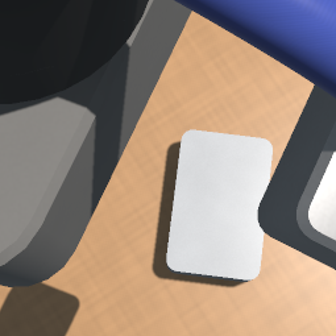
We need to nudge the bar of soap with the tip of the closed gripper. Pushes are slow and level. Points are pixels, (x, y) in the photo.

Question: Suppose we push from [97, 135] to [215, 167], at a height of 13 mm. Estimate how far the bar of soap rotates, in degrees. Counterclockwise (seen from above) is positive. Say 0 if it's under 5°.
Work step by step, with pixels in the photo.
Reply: In the photo, it goes mostly right.
The center of mass is at [218, 206].
The push's line passes above the center of mass.
Pushing right, above the center of mass, turns it clockwise.
Answer: -26
